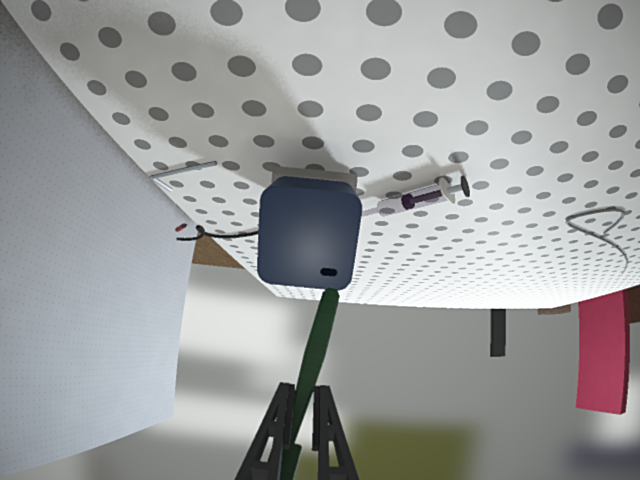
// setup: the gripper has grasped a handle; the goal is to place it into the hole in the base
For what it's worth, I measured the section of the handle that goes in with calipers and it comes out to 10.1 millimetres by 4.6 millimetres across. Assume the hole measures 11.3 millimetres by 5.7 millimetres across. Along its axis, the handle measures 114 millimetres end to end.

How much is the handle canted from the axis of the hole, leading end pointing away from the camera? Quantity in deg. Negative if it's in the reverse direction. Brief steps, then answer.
Leading end at (332, 289)
50 mm back along its center line: (311, 365)
If it were straight, that would be at (335, 344)
The difference has a component of 23.8 px away from the camera
At about 1.73 px/mm, that's 23.8 / 1.73 = 13.8 mm
Its tail end leans asin(13.8 / 50) = 16° that way, so its leading end points towards the camera
Answer: -16
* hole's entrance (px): (328, 272)
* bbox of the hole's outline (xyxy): [320, 267, 337, 276]
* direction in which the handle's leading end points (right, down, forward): [0.21, -0.57, 0.79]
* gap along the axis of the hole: 25.4 mm
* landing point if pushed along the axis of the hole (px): (331, 271)
